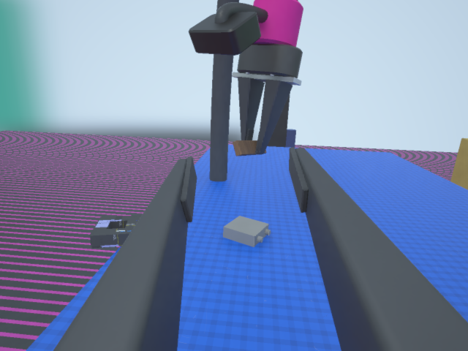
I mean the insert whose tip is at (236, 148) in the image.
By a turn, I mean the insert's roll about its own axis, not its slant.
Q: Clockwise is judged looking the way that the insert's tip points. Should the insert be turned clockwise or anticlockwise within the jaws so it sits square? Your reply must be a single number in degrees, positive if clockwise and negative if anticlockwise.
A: -29
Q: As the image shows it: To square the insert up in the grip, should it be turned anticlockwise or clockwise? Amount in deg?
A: 29 degrees clockwise
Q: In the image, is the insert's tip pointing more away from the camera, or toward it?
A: toward
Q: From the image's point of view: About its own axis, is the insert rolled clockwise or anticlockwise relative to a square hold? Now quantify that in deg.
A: 29 degrees anticlockwise
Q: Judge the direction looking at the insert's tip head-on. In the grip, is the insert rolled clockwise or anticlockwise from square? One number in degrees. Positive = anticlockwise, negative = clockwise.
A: +29
